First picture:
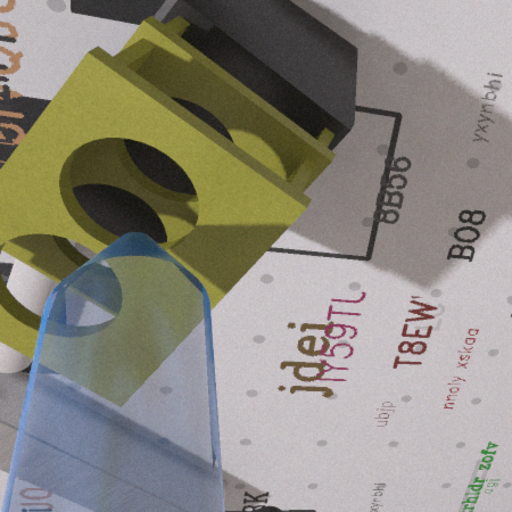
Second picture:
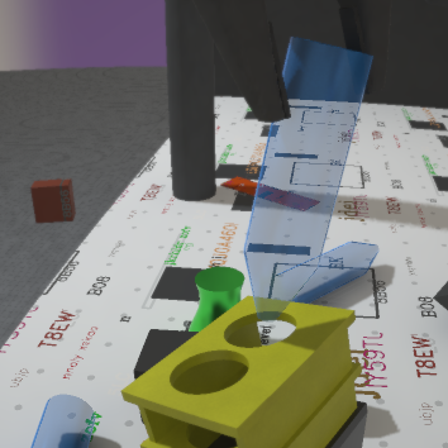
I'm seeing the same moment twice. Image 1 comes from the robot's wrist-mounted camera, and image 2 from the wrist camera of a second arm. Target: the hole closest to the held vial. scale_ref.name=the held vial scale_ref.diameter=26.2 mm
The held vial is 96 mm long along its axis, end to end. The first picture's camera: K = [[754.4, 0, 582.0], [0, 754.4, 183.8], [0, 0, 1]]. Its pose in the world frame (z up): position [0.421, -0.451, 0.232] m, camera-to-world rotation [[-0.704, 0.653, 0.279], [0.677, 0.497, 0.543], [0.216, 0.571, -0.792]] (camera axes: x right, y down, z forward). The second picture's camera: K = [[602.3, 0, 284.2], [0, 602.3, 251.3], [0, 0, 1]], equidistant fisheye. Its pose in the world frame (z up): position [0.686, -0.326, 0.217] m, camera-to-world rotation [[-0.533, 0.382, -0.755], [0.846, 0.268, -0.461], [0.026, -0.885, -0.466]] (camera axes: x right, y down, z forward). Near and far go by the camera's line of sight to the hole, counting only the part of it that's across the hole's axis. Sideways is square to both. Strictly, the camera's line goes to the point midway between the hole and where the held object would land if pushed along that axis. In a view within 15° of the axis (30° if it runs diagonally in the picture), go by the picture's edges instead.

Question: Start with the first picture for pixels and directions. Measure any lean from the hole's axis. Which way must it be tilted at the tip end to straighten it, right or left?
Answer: right
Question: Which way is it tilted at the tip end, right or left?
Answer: left
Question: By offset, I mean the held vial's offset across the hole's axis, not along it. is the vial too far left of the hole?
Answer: no
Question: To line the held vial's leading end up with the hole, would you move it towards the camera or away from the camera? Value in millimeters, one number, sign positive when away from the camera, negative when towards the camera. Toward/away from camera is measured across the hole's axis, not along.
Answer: -3
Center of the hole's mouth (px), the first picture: [130, 197]
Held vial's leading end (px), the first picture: [135, 245]
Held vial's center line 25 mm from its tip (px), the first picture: [130, 320]
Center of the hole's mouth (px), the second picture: [260, 328]
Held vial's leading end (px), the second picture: [266, 317]
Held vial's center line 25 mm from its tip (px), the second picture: [282, 253]
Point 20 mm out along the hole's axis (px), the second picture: [250, 279]
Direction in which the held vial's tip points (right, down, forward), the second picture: [-0.22, 0.91, 0.36]
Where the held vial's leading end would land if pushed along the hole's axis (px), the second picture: [270, 335]
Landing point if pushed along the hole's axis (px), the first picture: [151, 227]
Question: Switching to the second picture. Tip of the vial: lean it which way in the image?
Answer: Right
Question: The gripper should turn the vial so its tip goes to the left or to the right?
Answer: So the tip goes to the right.
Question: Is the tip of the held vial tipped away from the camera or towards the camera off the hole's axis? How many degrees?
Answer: 3° away
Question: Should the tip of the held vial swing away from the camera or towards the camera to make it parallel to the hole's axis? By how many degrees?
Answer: 3° towards
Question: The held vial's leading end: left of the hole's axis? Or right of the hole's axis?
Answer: Right
